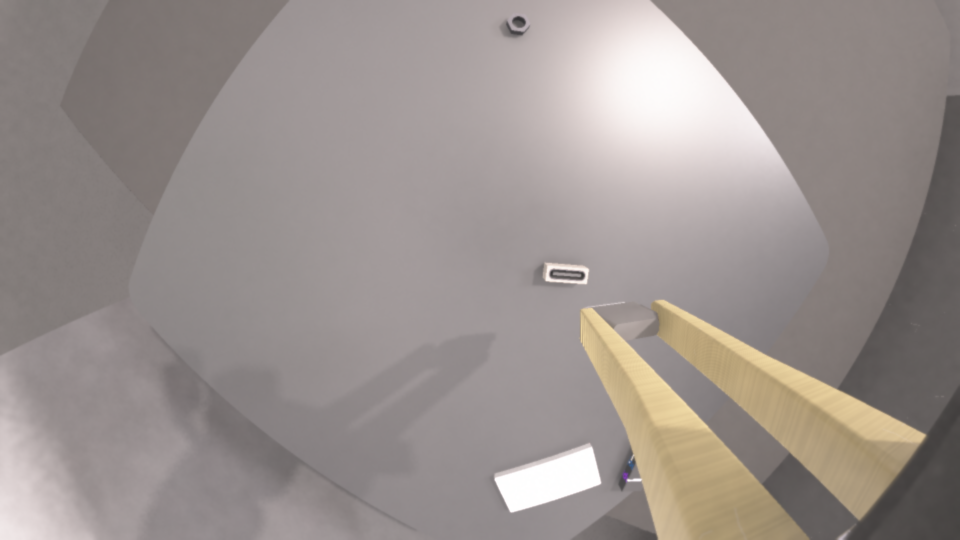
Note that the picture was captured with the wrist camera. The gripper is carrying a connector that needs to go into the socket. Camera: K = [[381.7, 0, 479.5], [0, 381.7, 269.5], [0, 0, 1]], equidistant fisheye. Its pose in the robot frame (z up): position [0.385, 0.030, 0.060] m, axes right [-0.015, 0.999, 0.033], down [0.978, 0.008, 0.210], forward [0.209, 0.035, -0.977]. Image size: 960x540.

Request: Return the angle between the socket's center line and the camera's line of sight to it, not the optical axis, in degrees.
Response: 19.7
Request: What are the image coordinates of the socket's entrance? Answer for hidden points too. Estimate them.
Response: (567, 274)
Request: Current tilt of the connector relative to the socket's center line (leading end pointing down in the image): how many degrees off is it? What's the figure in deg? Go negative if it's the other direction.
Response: +3.8
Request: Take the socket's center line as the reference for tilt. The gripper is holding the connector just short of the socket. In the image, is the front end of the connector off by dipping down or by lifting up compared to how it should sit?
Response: down
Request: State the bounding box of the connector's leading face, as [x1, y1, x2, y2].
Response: [581, 302, 626, 318]
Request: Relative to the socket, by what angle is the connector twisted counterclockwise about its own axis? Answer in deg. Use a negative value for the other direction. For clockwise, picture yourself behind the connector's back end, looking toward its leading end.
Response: +8.9
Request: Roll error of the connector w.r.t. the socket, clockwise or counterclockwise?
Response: Counterclockwise
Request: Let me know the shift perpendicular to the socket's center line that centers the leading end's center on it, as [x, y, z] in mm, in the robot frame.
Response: [-0.2, 0.9, 0.0]
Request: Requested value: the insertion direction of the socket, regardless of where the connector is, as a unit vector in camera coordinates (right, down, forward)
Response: [-0.03, -0.21, 0.98]
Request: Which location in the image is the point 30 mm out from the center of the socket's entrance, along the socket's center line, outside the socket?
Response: (581, 287)
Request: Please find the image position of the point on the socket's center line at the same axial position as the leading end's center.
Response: (606, 309)
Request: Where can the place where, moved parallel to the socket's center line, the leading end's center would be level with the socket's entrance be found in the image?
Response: (566, 275)
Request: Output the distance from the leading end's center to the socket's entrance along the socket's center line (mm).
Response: 69.6
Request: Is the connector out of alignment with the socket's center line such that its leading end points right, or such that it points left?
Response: Left
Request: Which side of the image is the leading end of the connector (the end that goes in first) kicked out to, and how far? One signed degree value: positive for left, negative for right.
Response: 3.8°
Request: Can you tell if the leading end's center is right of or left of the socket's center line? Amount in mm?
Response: 0.9 mm left
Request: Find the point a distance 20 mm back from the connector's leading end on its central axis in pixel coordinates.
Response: (624, 322)
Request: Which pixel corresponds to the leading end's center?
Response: (604, 310)
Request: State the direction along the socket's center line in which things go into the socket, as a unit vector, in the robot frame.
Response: [0.00, 0.00, -1.00]
